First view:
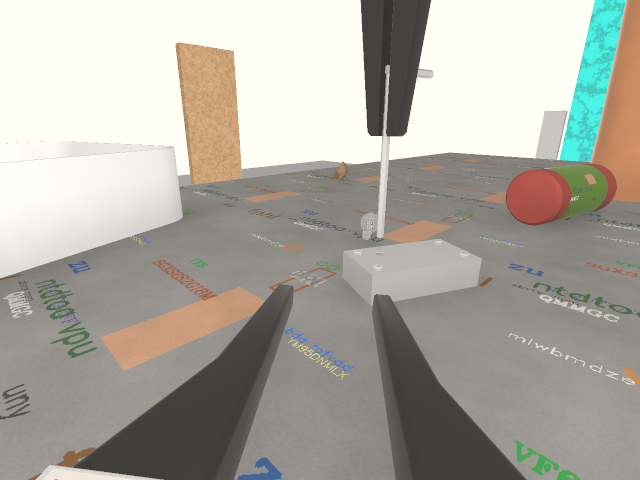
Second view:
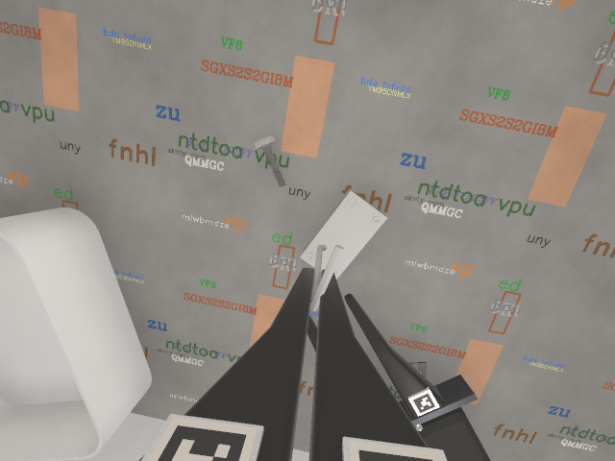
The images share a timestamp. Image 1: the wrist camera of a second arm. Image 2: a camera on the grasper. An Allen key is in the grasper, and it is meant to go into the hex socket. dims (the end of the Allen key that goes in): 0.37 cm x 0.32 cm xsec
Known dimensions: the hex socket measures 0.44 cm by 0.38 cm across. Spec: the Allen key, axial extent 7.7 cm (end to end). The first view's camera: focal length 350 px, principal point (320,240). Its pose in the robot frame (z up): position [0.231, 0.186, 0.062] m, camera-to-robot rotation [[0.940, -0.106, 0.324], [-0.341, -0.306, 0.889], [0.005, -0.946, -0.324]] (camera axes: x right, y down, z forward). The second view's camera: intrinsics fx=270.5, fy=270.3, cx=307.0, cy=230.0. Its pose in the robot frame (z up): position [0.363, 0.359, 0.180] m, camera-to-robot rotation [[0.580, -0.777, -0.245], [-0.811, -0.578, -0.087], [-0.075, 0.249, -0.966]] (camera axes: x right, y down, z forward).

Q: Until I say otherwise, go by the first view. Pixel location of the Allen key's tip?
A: (379,237)
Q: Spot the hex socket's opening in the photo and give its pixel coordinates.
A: (380,253)
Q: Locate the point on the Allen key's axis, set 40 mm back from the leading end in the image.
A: (385,154)
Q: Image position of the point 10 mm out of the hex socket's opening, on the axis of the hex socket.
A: (381,234)
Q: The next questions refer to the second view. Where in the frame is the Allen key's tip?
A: (320,246)
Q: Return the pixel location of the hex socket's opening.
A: (323,247)
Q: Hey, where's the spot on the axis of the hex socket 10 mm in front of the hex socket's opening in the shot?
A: (323,252)
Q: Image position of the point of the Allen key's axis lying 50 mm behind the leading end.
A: (317,278)
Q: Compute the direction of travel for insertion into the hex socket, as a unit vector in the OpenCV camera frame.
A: [0.07, -0.25, 0.97]
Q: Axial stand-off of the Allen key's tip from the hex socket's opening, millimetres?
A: 7.2 mm
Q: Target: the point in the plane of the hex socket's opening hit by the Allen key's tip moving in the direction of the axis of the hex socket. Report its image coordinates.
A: (320,243)
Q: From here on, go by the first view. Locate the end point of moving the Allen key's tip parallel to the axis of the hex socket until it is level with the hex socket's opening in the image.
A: (378,250)
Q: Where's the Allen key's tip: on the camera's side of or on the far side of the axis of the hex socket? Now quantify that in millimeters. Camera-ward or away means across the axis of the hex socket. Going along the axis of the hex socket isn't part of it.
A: Far side, 3.6 mm
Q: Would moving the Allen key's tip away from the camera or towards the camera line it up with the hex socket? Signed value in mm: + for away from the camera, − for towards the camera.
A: -3.6
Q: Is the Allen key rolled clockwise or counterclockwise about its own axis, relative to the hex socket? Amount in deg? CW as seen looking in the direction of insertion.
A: Unclear from this view: somewhere between 1° counterclockwise and 47° counterclockwise. A closer look or another angle would help.
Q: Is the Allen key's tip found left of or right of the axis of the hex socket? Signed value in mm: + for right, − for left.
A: -0.7
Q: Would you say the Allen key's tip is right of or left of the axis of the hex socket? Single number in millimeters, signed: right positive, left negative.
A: -0.7
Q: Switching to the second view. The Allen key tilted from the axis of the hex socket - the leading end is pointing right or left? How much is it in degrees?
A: 0°
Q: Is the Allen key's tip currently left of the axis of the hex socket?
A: Yes
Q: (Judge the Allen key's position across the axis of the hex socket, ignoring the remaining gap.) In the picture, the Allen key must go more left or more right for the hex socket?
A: More right
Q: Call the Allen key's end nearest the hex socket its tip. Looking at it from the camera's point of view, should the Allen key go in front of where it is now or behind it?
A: behind
